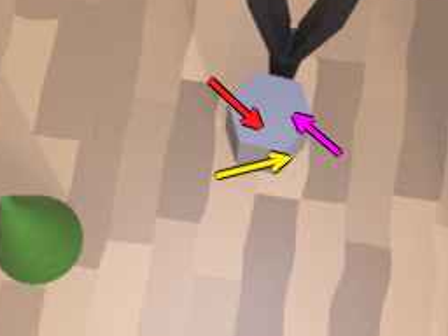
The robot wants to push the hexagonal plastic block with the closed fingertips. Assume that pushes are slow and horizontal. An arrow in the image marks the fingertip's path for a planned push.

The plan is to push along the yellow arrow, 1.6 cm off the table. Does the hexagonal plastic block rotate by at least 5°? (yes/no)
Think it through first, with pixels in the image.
The push goes from (218, 175) to (286, 158).
In the image, it goes mostly right.
The center of mass is at (267, 125).
The push's line passes below the center of mass.
Pushing right, below the center of mass, turns it counterclockwise.
Answer: yes
